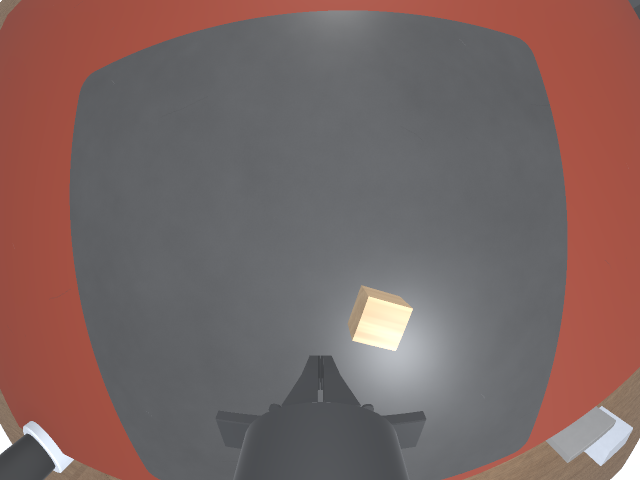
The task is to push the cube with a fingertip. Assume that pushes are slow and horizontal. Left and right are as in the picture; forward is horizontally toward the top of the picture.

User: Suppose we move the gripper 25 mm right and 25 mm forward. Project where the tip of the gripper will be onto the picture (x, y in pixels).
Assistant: (365, 321)

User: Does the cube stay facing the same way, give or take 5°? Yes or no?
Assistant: No
